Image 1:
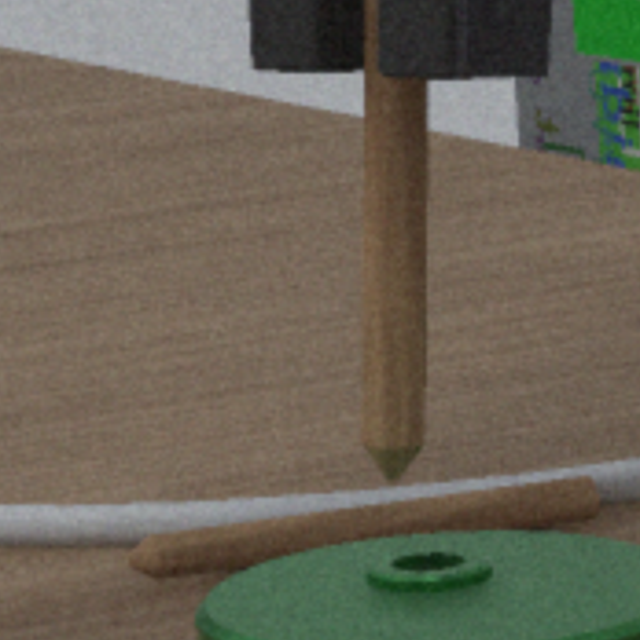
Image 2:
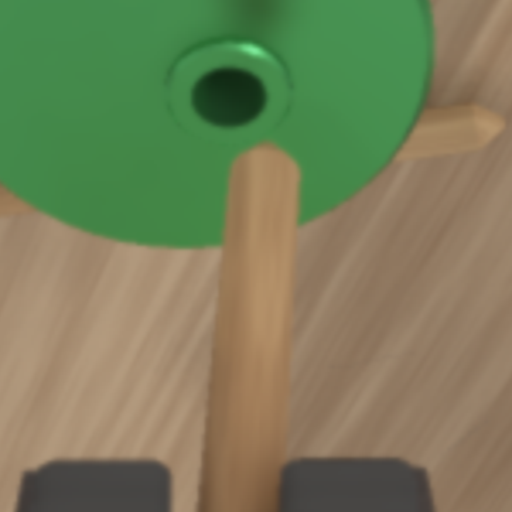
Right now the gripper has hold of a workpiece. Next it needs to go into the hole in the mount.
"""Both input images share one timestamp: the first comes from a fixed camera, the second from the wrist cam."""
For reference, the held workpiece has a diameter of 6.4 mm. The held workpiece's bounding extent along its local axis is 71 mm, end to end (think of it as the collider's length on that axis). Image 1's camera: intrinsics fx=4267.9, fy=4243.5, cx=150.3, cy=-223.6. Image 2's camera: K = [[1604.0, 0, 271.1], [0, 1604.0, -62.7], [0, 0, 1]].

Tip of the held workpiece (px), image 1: (392, 479)
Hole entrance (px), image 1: (428, 562)
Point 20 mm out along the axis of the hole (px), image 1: (414, 365)
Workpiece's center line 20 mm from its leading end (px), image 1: (394, 283)
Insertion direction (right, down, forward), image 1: [0.07, 1.00, 0.05]
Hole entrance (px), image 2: (229, 97)
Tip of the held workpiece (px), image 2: (267, 146)
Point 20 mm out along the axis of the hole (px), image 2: (229, 237)
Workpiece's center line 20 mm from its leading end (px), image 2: (255, 306)
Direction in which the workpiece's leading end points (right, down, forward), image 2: [0.05, -0.56, 0.83]
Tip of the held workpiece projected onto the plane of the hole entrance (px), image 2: (265, 93)
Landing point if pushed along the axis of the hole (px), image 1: (398, 559)

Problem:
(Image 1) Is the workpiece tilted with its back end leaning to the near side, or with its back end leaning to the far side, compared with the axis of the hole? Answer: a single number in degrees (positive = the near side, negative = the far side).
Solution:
1

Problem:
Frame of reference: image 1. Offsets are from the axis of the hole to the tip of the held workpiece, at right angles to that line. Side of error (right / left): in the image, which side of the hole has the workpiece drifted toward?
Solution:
Left

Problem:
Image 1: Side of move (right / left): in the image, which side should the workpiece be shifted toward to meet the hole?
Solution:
Right

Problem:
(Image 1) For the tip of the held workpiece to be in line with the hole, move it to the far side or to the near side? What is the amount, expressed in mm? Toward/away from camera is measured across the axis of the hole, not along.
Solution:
2.0 mm to the near side

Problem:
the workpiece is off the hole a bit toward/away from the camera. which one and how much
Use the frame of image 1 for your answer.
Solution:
away, 2.0 mm

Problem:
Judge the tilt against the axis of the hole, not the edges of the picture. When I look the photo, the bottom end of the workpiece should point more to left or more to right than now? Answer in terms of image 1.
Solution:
right

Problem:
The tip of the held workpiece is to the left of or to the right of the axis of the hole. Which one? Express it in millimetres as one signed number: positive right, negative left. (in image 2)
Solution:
3.6

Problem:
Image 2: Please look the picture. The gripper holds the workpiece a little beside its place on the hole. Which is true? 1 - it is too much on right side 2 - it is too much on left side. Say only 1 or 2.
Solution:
1
